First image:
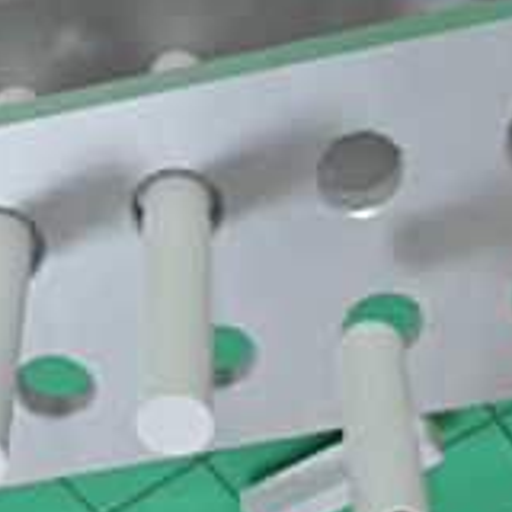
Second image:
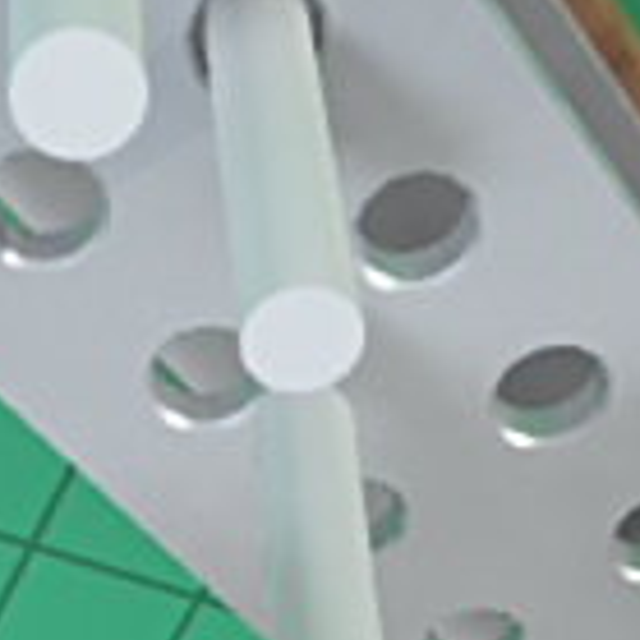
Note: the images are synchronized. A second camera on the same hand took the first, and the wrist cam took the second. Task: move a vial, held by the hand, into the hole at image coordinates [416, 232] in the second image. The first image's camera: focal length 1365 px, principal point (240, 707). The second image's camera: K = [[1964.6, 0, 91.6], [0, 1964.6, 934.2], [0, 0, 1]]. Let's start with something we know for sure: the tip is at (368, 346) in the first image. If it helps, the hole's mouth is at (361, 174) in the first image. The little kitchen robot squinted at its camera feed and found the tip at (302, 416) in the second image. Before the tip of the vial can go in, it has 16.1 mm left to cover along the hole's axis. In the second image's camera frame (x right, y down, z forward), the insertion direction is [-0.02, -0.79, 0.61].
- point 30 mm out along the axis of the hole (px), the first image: (383, 332)
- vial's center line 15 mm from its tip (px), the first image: (380, 433)
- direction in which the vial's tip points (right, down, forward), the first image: [-0.03, -0.80, 0.60]
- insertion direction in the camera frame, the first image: [-0.02, -0.79, 0.61]
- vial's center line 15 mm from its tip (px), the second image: (315, 540)
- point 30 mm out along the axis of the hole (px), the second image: (466, 459)
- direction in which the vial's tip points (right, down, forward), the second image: [0.00, -0.80, 0.60]
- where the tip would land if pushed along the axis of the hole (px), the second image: (285, 300)
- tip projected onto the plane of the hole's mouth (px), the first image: (358, 265)

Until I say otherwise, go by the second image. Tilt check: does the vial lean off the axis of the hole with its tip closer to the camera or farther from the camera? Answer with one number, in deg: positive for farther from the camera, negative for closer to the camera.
-1

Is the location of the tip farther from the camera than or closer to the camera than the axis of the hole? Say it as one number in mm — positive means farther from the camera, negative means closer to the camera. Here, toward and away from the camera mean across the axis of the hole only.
+4

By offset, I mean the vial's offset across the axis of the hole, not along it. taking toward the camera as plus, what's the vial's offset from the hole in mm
-4 mm

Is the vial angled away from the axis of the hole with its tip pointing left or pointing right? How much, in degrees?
1° right

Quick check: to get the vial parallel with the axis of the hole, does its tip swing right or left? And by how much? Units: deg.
1° left

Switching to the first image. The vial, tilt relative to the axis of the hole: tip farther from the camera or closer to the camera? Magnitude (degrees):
1° closer
